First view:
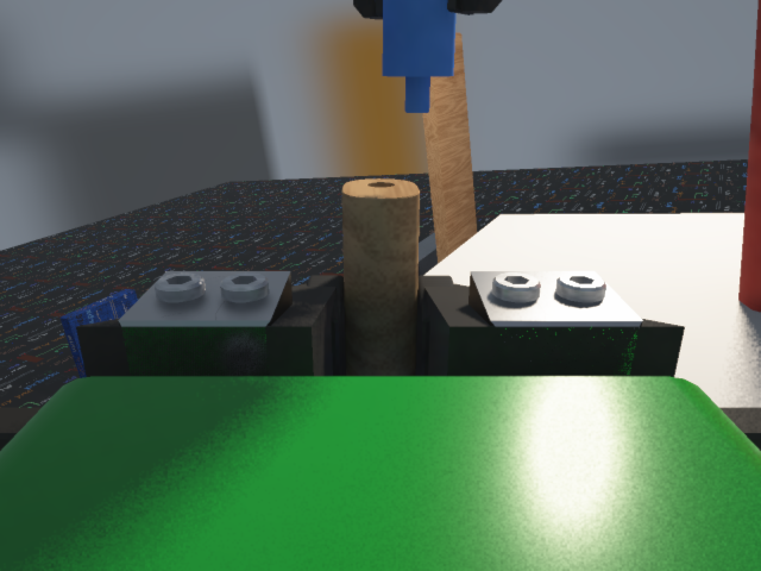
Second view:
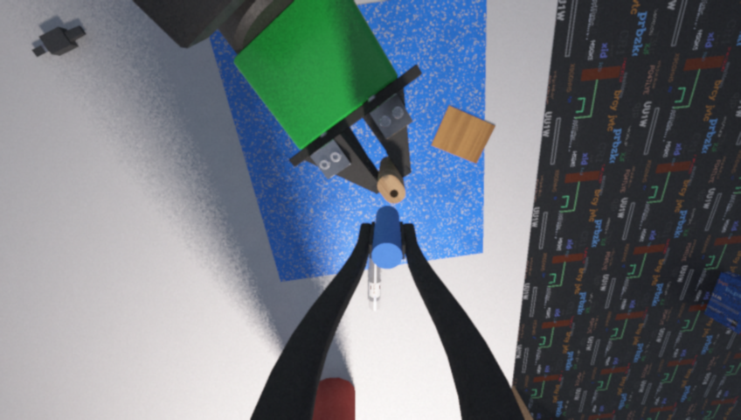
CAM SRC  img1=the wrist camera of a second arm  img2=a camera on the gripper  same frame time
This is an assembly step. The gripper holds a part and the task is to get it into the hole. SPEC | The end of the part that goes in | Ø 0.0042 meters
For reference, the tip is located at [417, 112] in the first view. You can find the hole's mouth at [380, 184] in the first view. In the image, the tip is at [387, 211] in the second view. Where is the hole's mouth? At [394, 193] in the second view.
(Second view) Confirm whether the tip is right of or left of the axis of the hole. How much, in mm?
Left, 3.9 mm
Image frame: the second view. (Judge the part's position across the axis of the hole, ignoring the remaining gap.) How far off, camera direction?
5.8 mm too far from the camera.
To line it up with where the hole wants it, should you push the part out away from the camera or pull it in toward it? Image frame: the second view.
Pull in
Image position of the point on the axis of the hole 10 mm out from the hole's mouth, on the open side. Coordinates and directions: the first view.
[380, 126]
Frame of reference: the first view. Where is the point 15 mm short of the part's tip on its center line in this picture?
[419, 17]
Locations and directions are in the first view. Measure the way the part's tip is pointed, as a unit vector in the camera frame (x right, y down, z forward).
[0.00, 0.94, 0.35]
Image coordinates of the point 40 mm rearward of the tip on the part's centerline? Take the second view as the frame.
[386, 251]
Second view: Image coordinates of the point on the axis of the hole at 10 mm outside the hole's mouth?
[394, 200]
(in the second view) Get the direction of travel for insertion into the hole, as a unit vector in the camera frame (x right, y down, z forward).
[0.06, -0.40, 0.91]
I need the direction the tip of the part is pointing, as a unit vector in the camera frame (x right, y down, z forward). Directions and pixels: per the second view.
[0.06, -0.40, 0.91]
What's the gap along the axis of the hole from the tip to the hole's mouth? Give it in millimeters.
12.0 mm
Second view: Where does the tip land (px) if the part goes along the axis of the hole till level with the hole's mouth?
[387, 203]
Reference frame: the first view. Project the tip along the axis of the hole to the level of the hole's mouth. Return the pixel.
[415, 181]
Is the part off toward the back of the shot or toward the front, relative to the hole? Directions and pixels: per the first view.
Toward the back
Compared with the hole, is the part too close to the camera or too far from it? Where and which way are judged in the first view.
Too far
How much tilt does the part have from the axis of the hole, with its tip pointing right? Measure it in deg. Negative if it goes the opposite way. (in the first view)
0
